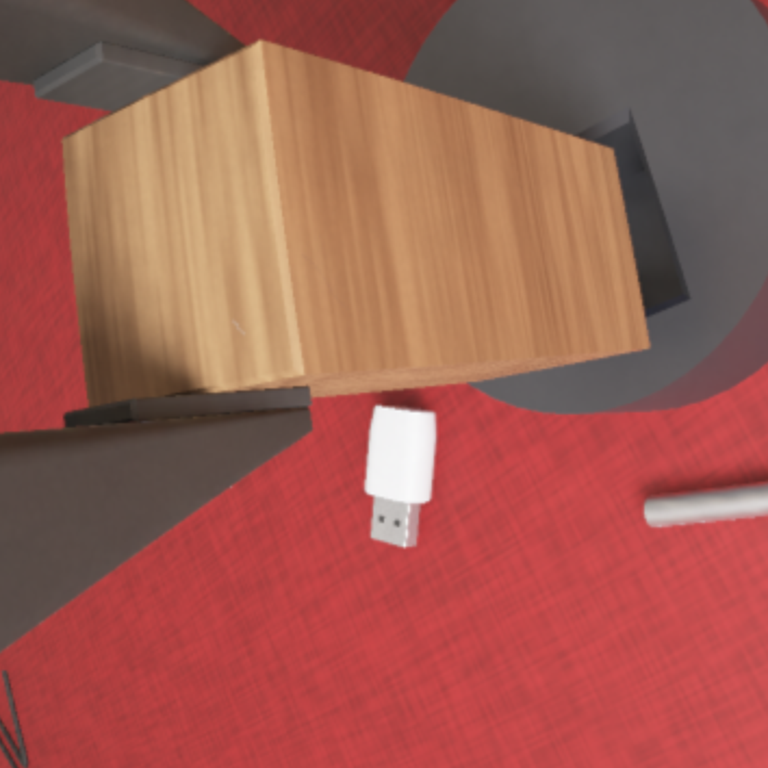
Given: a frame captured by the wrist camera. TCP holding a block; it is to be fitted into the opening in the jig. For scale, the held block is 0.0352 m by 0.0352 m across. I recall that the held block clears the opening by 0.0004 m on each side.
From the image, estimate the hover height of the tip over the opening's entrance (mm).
16.5

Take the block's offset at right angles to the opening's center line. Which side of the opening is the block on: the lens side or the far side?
the lens side

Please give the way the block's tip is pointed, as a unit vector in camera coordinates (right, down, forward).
[0.55, 0.04, 0.84]

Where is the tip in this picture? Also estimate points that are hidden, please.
(545, 269)

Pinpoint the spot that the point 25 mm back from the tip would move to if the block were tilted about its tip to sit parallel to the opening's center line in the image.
(459, 254)

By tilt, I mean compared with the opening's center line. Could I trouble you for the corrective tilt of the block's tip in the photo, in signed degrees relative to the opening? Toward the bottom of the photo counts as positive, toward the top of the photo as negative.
+2°

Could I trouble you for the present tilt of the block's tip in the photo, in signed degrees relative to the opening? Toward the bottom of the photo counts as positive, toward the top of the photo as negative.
-2°

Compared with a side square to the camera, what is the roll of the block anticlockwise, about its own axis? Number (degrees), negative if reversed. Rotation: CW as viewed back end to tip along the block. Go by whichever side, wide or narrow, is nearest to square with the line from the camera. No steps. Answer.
16

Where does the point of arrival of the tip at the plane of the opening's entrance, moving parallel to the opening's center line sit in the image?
(592, 277)

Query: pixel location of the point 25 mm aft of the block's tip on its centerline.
(472, 263)

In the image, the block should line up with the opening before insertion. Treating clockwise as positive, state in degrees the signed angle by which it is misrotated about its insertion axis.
+9°

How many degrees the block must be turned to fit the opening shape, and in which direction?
9° counterclockwise

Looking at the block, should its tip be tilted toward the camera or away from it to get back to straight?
toward

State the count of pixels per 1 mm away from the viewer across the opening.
4.3
